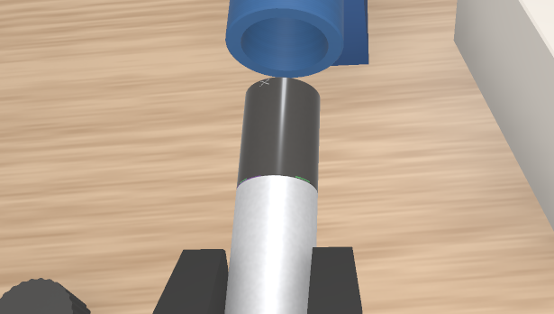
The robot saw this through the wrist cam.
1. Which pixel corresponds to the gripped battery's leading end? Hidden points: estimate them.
[283, 96]

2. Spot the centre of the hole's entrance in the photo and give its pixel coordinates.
[284, 45]

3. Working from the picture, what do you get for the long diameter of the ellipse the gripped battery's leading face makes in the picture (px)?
75 px

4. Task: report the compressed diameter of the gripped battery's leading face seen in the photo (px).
41 px

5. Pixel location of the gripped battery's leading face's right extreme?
[320, 99]

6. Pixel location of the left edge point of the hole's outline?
[240, 42]

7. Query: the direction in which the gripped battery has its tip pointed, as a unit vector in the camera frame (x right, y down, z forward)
[0.00, -0.84, 0.55]

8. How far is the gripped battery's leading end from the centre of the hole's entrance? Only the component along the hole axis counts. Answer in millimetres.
10.5 mm

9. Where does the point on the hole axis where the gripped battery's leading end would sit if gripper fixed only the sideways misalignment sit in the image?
[282, 89]

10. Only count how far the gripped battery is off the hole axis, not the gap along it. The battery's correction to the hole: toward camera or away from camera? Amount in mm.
Toward camera, 2.5 mm.

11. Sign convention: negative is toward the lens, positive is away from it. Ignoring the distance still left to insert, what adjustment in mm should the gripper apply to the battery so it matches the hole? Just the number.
-2.5
